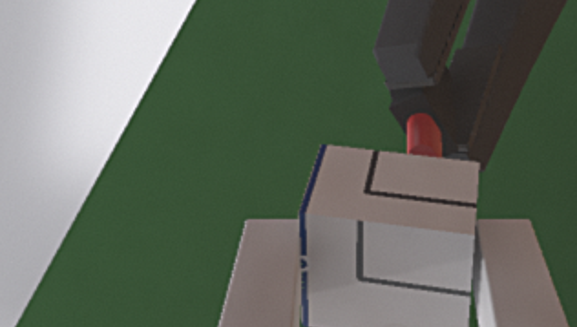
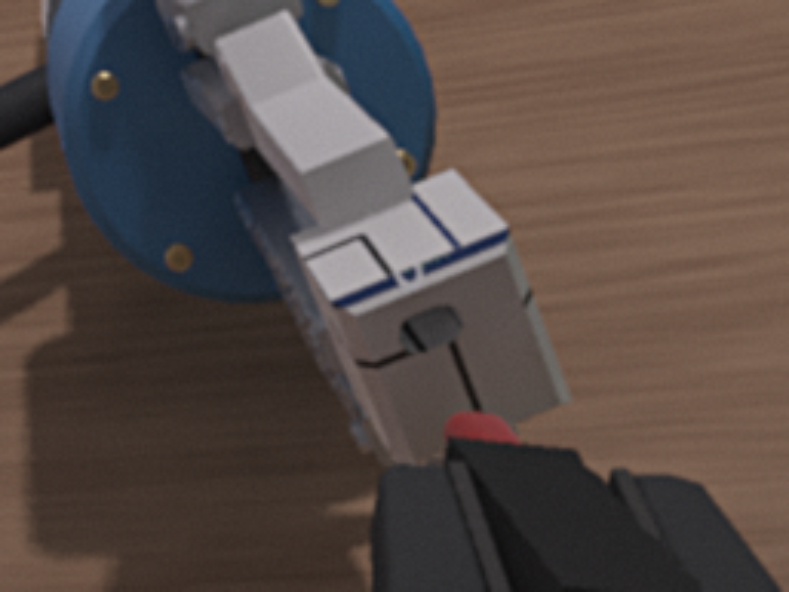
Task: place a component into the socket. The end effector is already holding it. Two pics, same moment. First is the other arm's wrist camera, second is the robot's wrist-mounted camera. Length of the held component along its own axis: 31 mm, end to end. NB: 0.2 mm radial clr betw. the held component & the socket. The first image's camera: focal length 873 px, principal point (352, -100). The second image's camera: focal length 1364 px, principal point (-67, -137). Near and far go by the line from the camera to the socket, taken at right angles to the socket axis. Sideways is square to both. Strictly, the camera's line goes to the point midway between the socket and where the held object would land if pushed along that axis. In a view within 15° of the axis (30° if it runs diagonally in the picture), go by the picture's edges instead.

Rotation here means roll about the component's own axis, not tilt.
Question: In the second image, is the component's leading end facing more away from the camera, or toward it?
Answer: Away
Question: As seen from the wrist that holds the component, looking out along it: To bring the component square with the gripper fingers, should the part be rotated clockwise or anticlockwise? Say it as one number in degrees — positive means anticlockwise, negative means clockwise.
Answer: 6
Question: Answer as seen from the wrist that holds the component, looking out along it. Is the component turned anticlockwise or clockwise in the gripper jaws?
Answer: Clockwise
